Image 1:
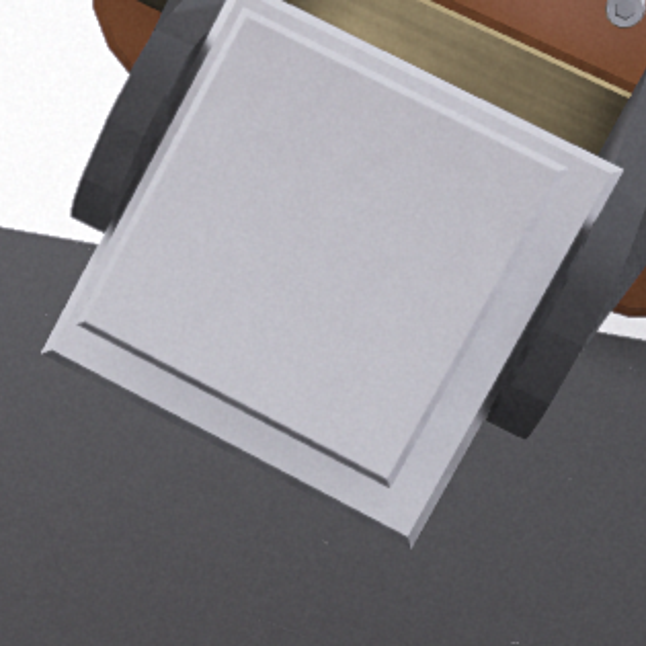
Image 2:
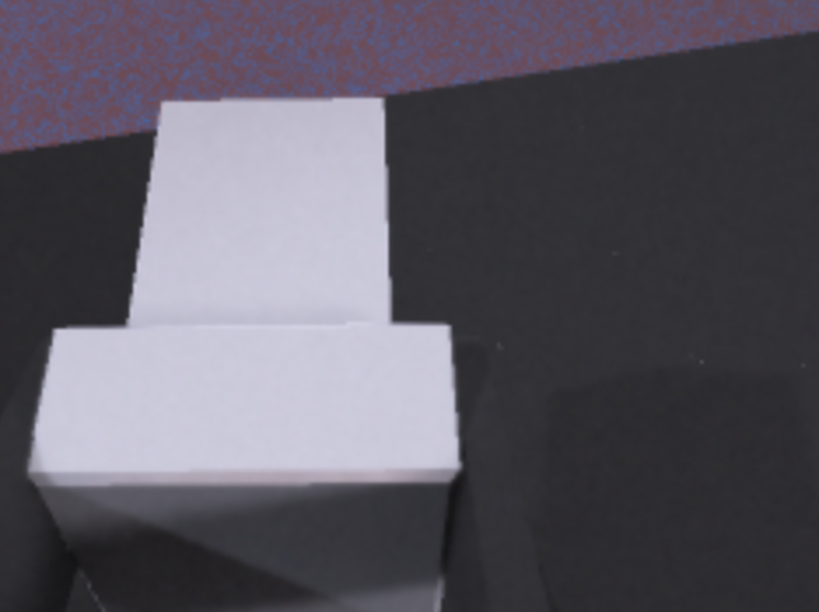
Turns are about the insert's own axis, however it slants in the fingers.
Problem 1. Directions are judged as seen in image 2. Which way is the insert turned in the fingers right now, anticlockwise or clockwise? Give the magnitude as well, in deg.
Anticlockwise, 1.3°

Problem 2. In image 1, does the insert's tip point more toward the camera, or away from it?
Toward

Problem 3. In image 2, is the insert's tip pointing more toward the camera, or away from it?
Away
